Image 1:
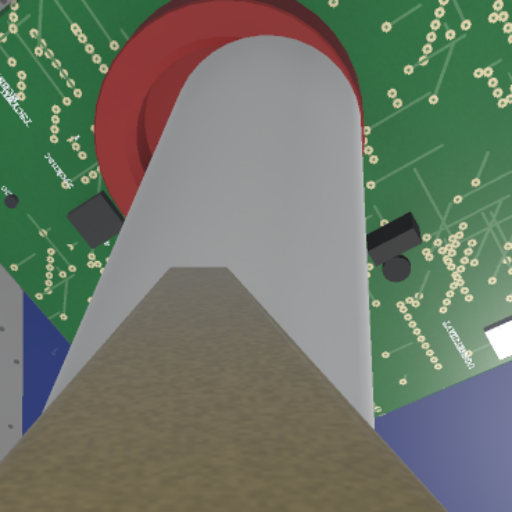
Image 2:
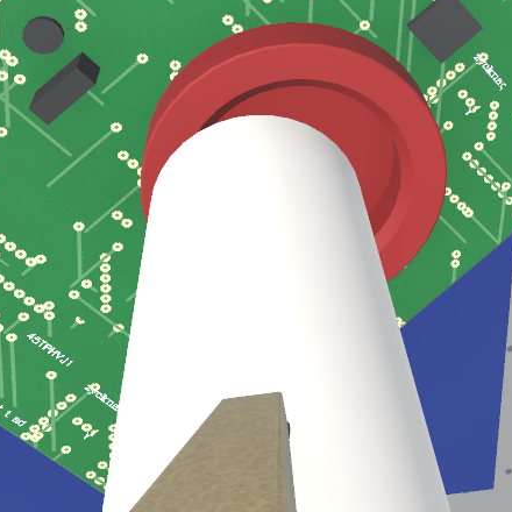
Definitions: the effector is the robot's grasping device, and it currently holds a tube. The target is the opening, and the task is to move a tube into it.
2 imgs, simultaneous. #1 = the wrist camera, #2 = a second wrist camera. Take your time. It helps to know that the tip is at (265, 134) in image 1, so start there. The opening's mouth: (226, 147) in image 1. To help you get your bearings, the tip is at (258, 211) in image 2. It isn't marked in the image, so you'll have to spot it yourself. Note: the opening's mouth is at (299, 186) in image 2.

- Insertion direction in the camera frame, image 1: [0.14, -0.61, 0.78]
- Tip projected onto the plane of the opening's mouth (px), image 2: (258, 208)
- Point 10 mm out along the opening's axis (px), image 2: (303, 211)
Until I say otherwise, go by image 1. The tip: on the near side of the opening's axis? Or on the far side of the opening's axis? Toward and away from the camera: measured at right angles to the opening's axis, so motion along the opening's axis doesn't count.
Near side
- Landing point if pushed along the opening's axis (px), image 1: (265, 133)
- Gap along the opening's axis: 0.09 cm
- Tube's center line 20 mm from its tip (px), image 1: (257, 179)
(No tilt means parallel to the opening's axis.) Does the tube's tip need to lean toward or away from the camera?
It needs to lean away from the camera.
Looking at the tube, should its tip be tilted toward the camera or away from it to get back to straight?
away
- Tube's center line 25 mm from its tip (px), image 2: (262, 278)
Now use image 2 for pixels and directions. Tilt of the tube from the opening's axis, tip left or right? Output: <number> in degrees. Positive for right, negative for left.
+0.1
